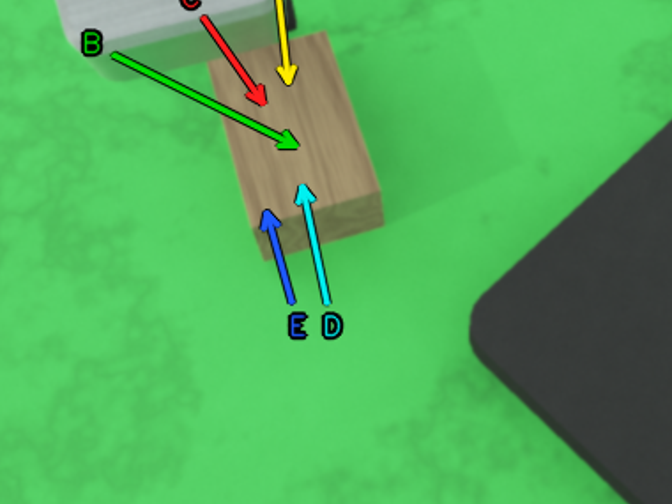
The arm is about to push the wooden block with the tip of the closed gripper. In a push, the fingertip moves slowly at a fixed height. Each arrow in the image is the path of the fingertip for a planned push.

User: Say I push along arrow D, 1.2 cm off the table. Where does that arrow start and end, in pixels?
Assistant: From (327, 302) to (302, 187)

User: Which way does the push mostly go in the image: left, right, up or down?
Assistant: up

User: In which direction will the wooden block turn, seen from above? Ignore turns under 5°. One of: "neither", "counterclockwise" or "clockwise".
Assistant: neither
